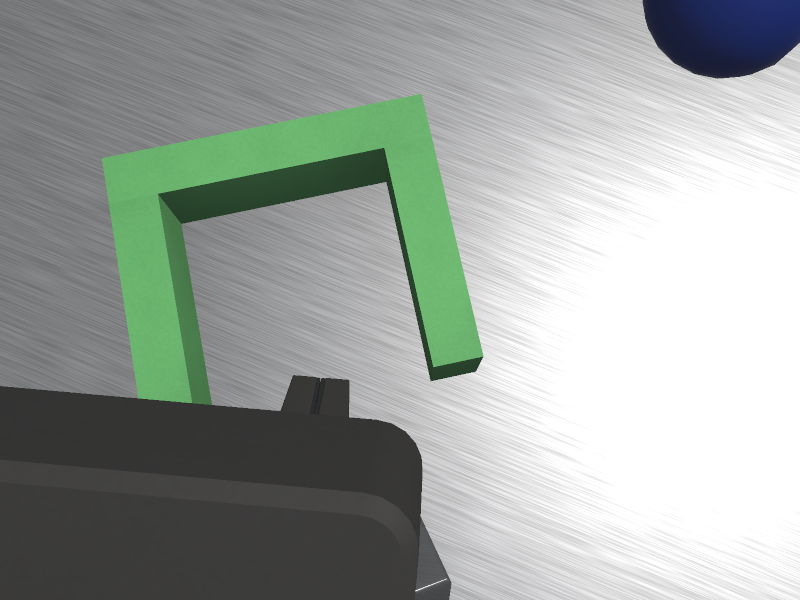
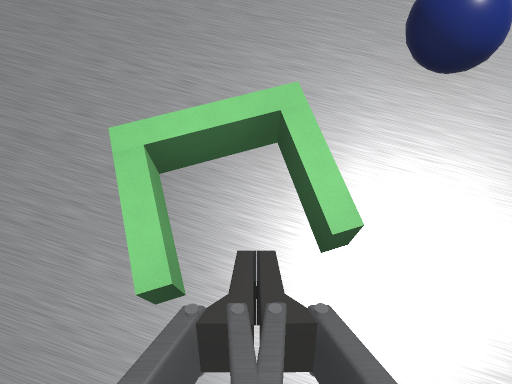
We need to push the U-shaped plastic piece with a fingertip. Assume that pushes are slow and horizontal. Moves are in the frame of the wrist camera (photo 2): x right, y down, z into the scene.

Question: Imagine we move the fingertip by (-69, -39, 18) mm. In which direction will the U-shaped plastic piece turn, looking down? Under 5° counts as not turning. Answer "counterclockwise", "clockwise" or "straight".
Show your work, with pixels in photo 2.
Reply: The push goes from (256, 272) to (114, 183).
In photo 2, it goes mostly left.
The center of mass is at (225, 170).
The push's line passes below the center of mass.
Pushing left, below the center of mass, turns it clockwise.
Answer: clockwise
